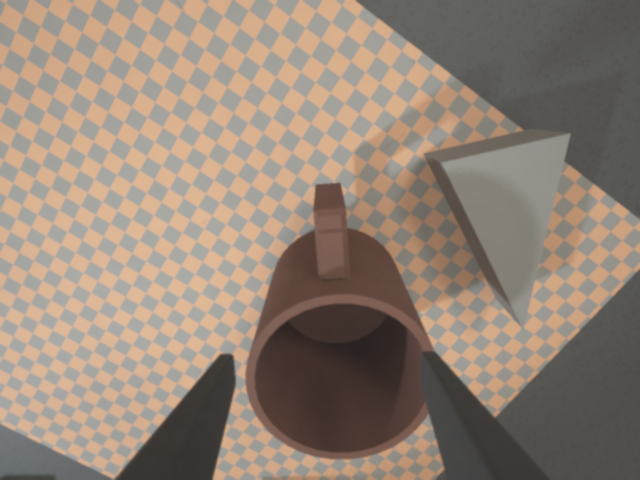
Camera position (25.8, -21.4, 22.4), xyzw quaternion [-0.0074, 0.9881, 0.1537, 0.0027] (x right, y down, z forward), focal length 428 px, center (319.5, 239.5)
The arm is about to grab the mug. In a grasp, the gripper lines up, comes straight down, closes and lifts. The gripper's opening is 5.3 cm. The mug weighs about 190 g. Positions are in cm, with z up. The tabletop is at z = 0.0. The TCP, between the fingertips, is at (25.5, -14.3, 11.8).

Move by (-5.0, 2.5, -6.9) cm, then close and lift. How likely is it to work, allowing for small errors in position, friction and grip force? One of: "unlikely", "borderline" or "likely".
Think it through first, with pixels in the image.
Open fingertips: (375, 327) and (492, 326)
Their height above the table: 4.9 cm
Way in: clear.
The fingers overlap it by 3.7 cm from their tips.
Width at the pads: 0.5 cm
Once gripped, the pads press on it about 10° from head-on.
Weight: about 190 g
Center of mass: (336, 308), 3.5 cm horizontally from the middle of where it's gripped
The pads can hold that.
Answer: likely
